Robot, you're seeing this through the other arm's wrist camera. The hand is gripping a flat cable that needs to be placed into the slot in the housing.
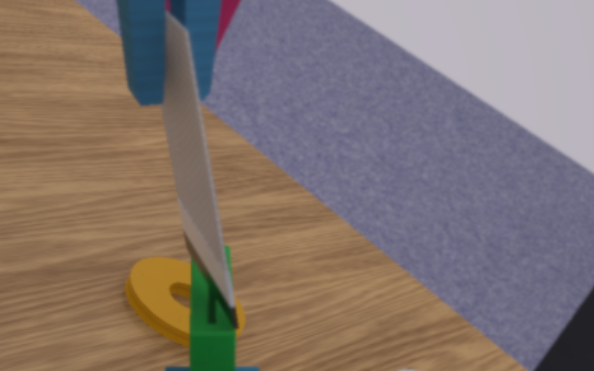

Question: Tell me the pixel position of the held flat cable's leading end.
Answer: x=210, y=285

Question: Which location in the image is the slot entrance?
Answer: x=211, y=284

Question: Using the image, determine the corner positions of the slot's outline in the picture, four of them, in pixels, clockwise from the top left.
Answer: x=207, y=251, x=214, y=251, x=216, y=323, x=208, y=323

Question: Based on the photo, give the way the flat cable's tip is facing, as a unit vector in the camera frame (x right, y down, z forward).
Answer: [0.15, 0.91, 0.40]

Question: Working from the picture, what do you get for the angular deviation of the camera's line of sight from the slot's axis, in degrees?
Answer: 64°

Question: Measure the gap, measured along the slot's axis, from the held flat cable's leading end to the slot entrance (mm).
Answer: 1 mm

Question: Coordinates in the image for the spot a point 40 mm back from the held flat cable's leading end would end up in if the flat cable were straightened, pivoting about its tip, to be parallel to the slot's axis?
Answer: x=210, y=39

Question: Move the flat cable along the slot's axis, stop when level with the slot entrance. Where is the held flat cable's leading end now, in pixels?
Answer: x=210, y=292

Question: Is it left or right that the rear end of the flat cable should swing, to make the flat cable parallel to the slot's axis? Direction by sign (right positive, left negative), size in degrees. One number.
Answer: 9

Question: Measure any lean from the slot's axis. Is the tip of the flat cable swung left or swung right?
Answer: It's swung right.

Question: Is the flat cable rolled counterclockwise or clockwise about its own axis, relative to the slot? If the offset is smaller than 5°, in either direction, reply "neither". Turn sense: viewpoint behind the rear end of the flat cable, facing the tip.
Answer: Counterclockwise

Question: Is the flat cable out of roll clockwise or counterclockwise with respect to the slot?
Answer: Counterclockwise

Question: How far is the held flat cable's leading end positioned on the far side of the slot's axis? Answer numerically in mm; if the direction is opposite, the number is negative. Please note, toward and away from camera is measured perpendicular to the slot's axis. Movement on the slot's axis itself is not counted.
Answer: -3

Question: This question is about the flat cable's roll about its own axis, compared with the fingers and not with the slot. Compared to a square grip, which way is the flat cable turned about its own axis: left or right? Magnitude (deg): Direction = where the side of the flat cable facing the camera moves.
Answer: 0°

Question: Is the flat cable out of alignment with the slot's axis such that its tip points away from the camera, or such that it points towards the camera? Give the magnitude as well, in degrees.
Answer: Away, 8°
